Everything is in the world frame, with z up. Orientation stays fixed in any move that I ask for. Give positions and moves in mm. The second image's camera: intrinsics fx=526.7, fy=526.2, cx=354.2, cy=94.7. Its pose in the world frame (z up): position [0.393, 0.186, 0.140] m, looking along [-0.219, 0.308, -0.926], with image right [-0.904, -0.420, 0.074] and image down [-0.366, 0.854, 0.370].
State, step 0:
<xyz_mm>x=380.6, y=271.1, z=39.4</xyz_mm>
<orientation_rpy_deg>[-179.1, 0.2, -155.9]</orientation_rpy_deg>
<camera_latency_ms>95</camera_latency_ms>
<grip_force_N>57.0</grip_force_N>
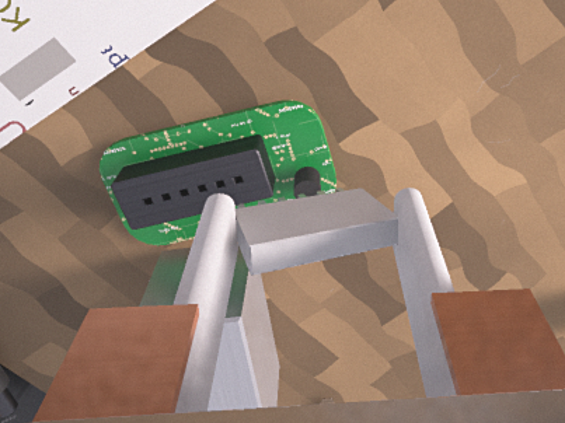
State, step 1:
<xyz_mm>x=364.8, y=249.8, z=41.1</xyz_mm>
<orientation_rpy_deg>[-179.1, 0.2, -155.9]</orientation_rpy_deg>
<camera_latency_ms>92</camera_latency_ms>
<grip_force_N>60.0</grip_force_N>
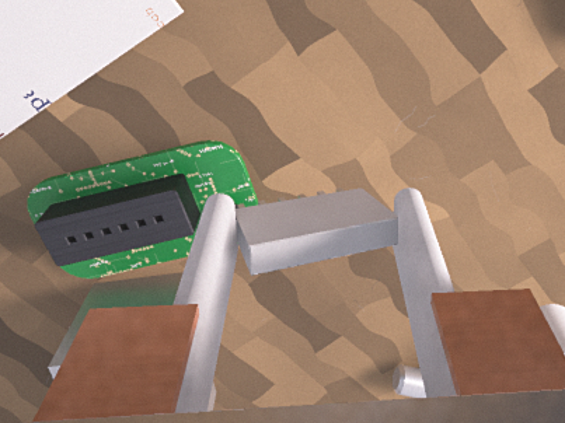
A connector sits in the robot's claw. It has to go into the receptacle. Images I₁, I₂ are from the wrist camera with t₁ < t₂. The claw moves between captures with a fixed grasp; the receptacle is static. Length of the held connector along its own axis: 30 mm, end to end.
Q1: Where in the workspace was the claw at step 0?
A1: x=380.6, y=271.1, z=39.4

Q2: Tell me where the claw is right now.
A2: x=364.8, y=249.8, z=41.1

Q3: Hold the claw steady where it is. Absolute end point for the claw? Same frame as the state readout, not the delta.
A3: x=364.8, y=249.8, z=41.1
